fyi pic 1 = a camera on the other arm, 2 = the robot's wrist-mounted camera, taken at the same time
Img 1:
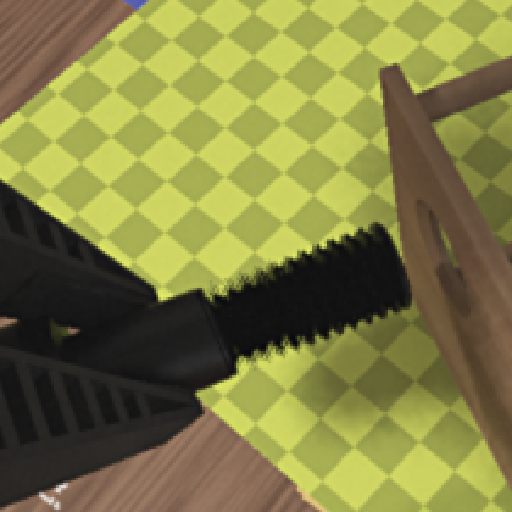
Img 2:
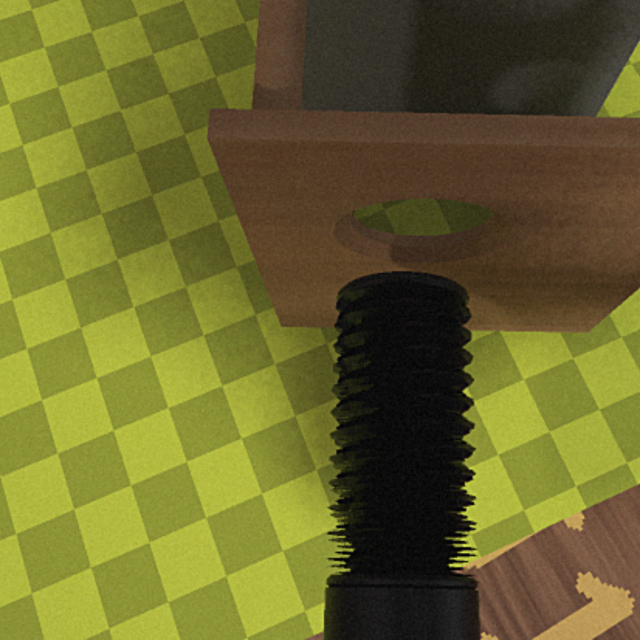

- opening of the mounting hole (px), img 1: [442, 259]
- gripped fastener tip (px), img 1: [394, 265]
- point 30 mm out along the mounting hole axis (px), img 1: [277, 330]
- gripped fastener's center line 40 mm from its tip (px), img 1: [164, 352]
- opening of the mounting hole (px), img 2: [422, 234]
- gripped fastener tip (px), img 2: [403, 294]
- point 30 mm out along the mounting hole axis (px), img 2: [423, 492]
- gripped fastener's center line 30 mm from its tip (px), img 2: [401, 569]
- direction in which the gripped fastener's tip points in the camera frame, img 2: [0.02, -0.92, 0.39]
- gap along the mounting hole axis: 7.8 mm
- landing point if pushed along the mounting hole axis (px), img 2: [403, 232]
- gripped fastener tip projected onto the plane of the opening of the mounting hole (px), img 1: [436, 247]
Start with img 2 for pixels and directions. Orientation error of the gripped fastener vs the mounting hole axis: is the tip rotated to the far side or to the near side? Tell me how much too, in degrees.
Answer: far side, 4°
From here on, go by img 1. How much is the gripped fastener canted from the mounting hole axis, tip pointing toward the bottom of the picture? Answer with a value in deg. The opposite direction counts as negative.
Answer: +2
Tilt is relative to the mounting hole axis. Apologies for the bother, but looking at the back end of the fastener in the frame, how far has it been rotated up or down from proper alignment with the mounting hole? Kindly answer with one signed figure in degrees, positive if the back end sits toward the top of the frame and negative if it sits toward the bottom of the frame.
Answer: +2°
